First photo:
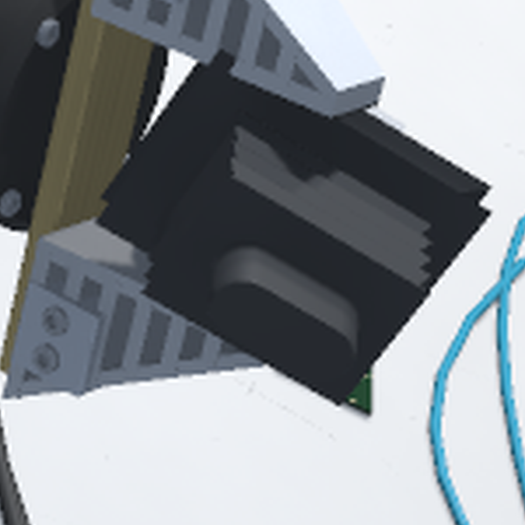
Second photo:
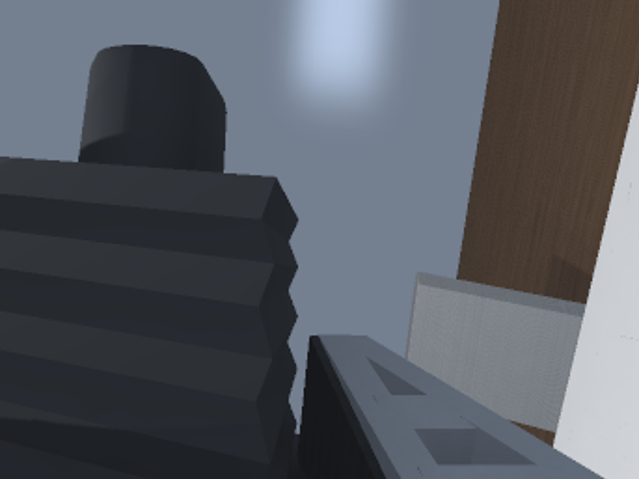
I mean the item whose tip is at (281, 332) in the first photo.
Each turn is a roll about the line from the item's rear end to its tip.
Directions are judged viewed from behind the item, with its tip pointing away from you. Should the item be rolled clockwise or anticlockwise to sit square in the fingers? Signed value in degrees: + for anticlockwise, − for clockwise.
-19

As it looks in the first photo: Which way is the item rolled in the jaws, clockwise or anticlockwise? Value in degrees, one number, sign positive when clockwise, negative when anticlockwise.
19

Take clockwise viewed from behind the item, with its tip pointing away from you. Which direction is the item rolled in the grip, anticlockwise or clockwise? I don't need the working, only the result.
anticlockwise

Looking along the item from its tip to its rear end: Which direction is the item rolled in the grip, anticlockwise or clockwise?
clockwise
